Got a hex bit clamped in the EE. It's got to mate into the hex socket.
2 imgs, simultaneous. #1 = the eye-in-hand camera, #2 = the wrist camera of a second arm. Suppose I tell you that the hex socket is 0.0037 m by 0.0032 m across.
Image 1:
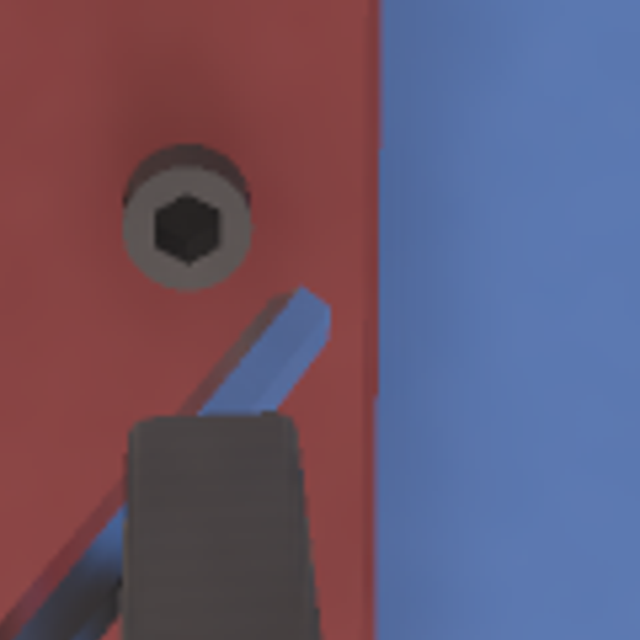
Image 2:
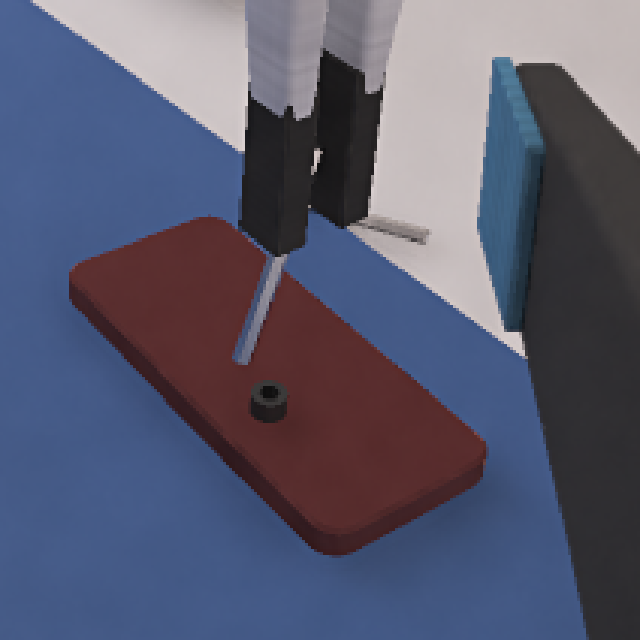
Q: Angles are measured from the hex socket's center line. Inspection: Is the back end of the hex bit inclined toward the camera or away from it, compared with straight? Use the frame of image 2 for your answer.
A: The back end is inclined 15° away from the camera.
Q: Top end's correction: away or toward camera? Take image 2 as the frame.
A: toward
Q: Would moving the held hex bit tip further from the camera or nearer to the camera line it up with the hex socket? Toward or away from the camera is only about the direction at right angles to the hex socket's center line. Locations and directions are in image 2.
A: further
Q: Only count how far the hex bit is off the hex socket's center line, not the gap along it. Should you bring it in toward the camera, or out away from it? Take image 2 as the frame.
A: Out away from it
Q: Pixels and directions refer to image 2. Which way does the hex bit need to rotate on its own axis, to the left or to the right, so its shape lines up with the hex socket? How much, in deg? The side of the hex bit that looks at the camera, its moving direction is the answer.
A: 4° right
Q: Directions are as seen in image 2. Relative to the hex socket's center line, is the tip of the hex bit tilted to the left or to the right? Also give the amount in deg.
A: 13° left
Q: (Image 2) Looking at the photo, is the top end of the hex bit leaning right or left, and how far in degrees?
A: Right, 13°
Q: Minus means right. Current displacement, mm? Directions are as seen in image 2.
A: 5.0 mm
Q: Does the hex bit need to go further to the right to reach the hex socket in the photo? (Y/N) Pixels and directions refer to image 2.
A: Y
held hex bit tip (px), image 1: (301, 317)
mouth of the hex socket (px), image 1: (187, 229)
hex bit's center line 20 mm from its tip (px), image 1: (151, 504)
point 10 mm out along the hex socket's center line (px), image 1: (188, 298)
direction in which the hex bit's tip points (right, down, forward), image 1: [0.29, -0.39, 0.87]
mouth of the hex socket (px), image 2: (269, 393)
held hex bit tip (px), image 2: (241, 361)
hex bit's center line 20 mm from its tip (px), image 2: (278, 254)
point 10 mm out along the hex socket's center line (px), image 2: (273, 348)
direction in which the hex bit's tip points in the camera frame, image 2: [-0.29, 0.90, 0.31]
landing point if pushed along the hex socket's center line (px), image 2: (238, 398)
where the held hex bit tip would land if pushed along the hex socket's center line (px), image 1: (293, 259)
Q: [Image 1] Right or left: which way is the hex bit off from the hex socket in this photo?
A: It's off to the right.
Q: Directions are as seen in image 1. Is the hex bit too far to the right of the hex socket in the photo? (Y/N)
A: Y
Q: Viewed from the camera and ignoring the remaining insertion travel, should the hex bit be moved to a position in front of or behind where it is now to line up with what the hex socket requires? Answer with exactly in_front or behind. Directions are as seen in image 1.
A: in_front
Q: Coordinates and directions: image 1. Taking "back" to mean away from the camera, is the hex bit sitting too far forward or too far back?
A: too far back
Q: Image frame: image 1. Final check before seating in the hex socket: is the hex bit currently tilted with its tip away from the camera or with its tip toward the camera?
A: It is tilted with its tip 2° toward the camera.
